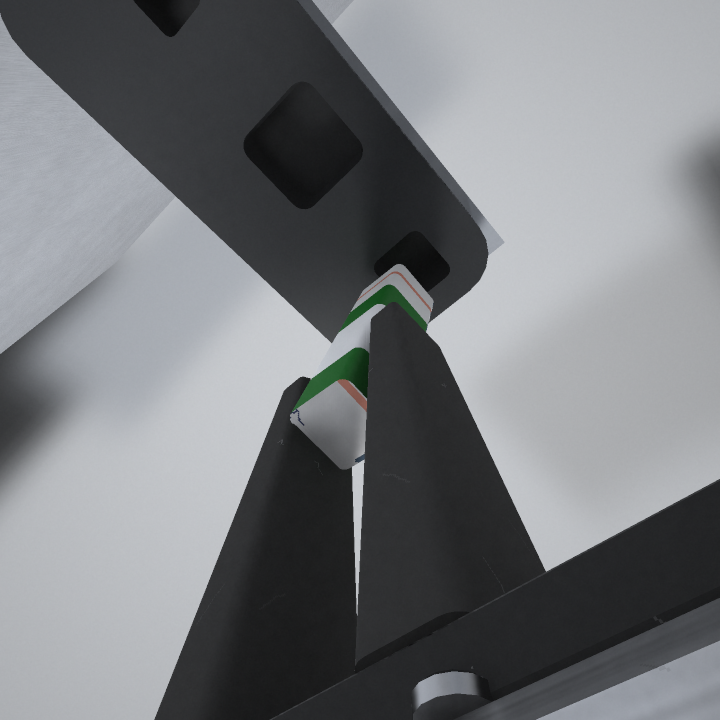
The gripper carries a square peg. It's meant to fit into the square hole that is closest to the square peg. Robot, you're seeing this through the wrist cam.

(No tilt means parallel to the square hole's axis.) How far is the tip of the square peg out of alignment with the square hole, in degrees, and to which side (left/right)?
13 degrees, right
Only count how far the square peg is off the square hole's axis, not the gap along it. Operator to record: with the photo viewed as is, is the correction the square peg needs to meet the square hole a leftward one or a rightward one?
Rightward
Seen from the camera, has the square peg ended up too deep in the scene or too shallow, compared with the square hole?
Too deep
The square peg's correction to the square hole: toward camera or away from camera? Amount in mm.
Toward camera, 4.3 mm.
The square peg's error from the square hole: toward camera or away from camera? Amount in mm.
Away from camera, 4.3 mm.
